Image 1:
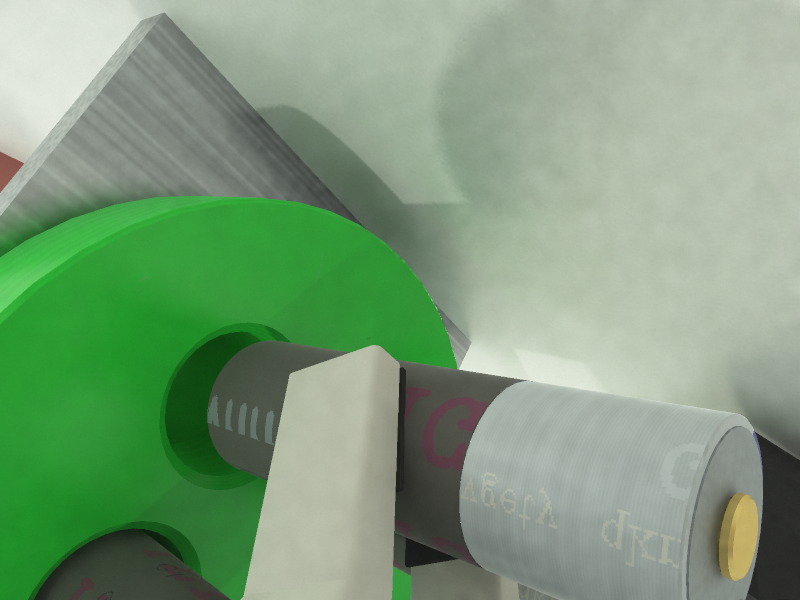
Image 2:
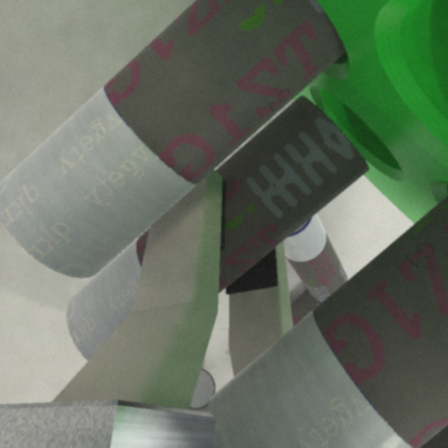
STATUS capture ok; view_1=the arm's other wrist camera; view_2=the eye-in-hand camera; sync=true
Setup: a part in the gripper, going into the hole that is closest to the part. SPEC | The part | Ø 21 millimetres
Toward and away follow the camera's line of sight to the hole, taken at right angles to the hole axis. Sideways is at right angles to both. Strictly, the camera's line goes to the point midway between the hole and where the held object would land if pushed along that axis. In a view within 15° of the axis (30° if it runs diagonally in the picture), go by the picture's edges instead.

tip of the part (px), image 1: [265, 405]
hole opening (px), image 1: [239, 406]
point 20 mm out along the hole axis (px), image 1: [319, 439]
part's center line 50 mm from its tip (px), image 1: [533, 479]
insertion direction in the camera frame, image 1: [-0.72, -0.12, 0.68]
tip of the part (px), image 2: [335, 131]
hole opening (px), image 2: [353, 133]
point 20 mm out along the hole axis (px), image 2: [282, 195]
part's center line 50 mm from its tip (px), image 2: [163, 276]
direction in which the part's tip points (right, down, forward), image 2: [0.74, -0.66, -0.13]
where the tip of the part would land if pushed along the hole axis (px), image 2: [344, 122]
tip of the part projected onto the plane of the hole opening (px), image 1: [255, 401]
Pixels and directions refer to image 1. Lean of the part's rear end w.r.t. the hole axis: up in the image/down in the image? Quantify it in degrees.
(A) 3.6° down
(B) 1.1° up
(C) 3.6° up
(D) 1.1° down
C
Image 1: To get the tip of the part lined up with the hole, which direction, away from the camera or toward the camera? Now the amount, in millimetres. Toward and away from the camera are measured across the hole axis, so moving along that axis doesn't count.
toward, 2.5 mm
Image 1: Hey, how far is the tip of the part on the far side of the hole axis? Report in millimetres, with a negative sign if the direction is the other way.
2.5
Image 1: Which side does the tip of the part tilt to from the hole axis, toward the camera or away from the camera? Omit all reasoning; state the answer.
away
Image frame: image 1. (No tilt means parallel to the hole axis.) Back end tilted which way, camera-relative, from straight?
Toward the camera.
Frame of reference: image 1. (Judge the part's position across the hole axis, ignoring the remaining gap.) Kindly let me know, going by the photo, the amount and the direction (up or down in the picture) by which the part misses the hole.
Up, 1.6 mm
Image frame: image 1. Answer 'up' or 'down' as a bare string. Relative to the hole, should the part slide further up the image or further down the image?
down
